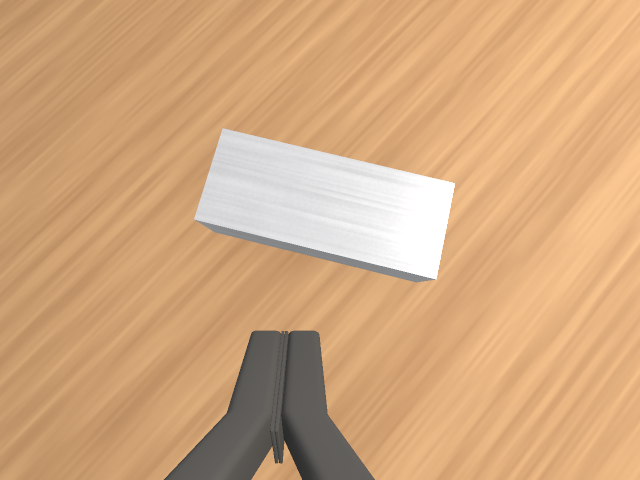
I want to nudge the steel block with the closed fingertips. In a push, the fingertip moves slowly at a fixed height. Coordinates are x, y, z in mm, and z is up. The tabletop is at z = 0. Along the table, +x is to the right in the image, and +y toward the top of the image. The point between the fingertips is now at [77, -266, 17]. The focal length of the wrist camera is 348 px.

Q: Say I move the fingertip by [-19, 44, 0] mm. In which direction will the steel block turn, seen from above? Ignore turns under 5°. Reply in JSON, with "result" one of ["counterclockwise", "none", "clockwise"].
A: {"result": "clockwise"}

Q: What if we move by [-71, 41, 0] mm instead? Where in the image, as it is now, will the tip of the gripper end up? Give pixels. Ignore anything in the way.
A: [66, 216]

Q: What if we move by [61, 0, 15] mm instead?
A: [513, 356]

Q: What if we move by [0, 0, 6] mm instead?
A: [284, 351]

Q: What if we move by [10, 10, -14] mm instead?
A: [320, 312]

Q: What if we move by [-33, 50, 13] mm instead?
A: [170, 176]
